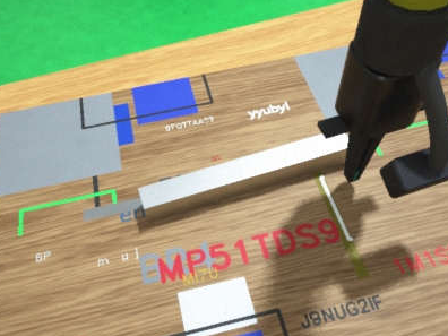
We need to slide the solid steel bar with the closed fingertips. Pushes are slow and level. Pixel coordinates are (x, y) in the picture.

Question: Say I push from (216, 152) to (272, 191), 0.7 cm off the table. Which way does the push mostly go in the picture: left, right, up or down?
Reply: right

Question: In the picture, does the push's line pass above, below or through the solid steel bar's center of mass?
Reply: Through it

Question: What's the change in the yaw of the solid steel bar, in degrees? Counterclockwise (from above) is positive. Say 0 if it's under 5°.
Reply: 0
